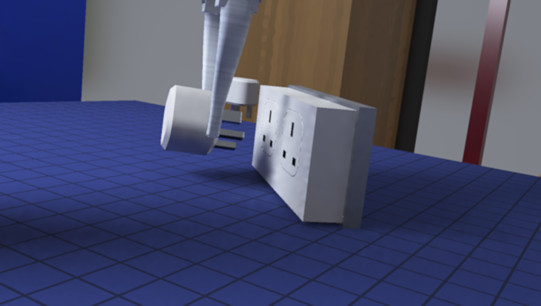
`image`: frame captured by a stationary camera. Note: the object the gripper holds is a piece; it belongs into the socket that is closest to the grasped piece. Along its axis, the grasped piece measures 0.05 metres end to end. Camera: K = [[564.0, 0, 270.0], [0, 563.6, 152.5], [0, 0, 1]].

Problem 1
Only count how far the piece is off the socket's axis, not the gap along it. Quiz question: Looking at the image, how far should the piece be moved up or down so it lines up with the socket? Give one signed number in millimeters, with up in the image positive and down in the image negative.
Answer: +2.4 mm
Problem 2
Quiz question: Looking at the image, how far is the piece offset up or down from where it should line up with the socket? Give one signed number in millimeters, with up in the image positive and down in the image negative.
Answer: -2.4 mm
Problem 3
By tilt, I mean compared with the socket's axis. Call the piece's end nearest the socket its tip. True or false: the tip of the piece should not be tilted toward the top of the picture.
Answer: False
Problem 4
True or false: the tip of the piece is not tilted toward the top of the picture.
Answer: True
